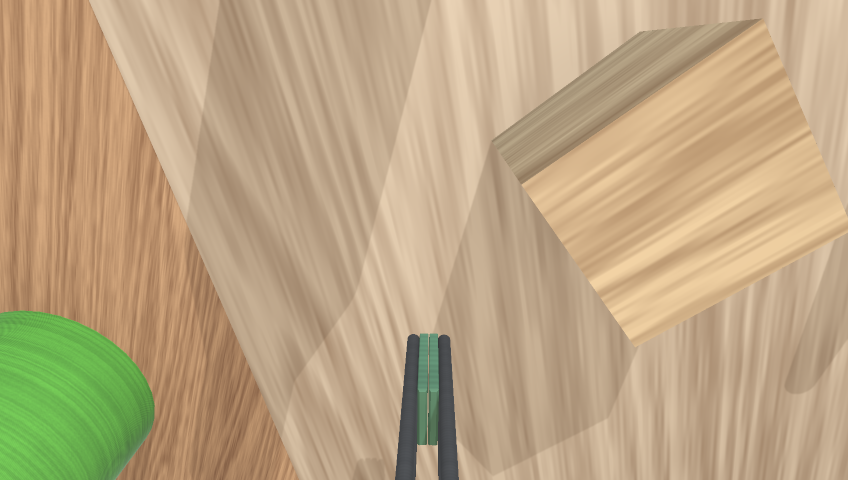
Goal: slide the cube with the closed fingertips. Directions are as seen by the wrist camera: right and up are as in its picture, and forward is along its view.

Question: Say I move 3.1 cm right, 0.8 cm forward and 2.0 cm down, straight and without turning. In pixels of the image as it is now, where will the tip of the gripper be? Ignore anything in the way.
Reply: (536, 420)

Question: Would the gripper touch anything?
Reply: No

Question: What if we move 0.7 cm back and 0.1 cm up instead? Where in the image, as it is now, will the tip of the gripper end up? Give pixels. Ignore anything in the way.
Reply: (428, 360)

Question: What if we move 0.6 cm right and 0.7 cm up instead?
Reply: (450, 333)
